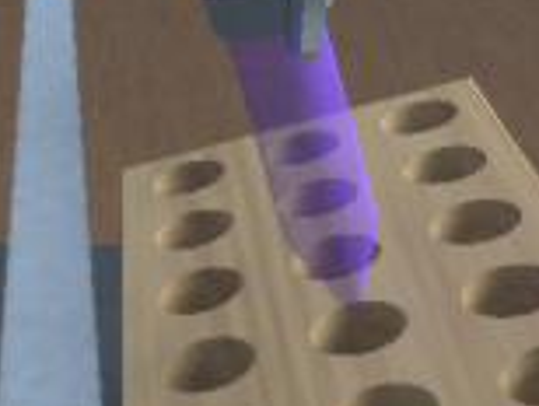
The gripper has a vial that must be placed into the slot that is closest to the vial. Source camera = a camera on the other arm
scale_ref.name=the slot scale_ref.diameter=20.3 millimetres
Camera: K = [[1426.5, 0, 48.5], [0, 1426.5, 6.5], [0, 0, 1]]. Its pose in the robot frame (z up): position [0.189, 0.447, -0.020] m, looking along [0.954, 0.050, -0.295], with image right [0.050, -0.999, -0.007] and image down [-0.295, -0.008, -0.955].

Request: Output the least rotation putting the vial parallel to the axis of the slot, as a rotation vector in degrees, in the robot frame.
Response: [0, 0, 0]
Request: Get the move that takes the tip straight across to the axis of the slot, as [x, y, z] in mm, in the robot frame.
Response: [-0.1, 0.0, 0.0]
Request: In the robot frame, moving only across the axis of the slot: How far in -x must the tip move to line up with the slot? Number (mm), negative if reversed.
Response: +0.1
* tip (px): x=350, y=299
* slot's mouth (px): x=358, y=327
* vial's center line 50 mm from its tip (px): x=289, y=80
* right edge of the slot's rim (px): x=406, y=316
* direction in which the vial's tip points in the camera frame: [0.30, 0.92, 0.27]
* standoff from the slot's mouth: 6.6 mm
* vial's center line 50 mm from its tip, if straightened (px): x=289, y=80
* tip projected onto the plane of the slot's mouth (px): x=358, y=327
